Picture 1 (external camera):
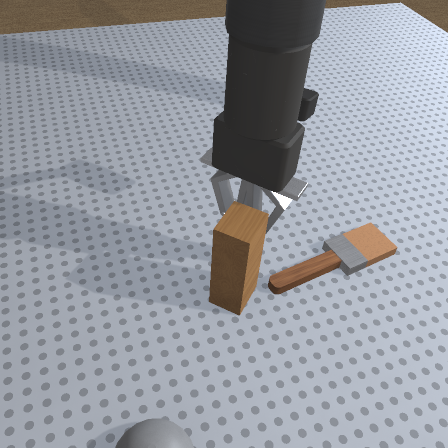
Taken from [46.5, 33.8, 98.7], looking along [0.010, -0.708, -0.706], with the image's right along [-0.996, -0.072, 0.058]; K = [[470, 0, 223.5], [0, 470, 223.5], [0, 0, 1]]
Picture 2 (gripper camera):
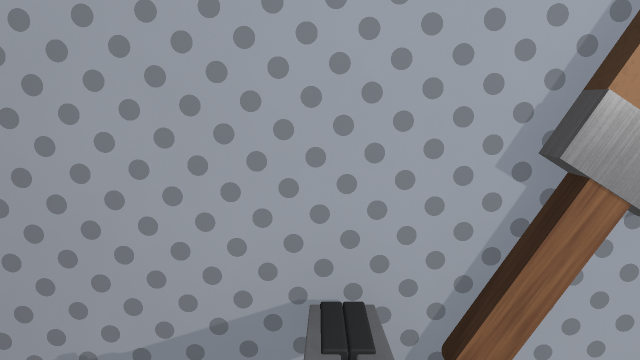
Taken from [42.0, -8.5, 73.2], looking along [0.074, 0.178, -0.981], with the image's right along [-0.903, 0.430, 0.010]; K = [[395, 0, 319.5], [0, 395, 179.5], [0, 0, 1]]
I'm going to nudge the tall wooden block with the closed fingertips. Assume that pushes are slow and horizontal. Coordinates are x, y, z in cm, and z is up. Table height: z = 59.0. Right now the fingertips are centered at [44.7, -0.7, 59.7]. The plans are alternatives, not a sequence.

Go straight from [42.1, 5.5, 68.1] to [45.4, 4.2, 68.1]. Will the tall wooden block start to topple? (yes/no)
yes

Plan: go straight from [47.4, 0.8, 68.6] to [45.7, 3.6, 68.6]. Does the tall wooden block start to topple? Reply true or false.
true
